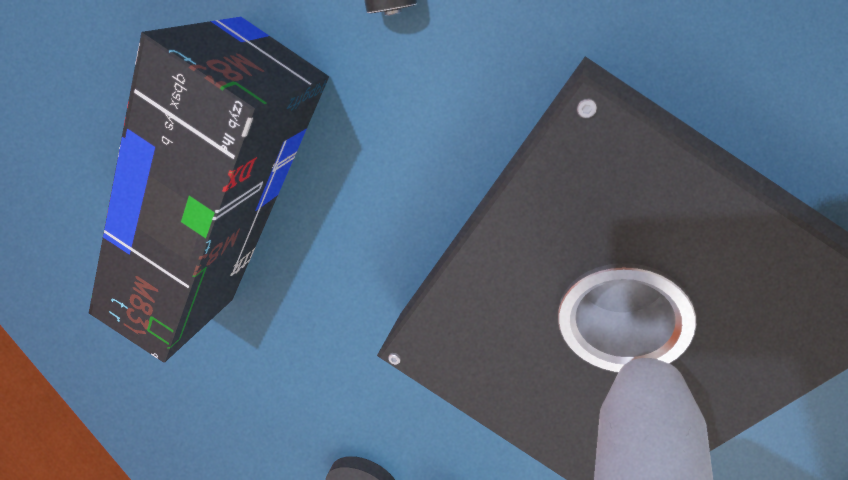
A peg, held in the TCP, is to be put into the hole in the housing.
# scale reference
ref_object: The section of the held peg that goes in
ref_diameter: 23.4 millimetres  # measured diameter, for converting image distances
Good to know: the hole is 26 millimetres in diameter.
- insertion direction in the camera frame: [0.29, -0.46, 0.84]
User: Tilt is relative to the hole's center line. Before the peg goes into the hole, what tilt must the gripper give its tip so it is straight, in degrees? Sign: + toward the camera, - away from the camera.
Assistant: -2°
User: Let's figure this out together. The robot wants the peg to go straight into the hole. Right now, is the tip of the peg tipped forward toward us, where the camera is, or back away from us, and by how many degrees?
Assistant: Forward toward us, 2 degrees.
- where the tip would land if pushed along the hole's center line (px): [646, 352]
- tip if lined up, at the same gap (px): [626, 350]
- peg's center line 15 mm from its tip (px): [651, 426]
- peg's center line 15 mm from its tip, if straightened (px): [655, 425]
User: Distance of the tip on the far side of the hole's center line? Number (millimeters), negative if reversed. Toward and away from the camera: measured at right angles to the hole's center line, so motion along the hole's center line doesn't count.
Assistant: 10.1
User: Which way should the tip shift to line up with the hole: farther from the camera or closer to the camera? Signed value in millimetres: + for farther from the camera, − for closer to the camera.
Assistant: -10.1
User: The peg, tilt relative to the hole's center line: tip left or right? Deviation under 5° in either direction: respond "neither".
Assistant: neither
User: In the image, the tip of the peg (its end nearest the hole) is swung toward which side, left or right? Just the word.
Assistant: right
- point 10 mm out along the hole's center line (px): [625, 347]
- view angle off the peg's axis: 44°
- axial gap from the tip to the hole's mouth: 11.5 mm
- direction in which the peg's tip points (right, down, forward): [0.34, -0.50, 0.79]
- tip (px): [650, 381]
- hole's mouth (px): [624, 323]
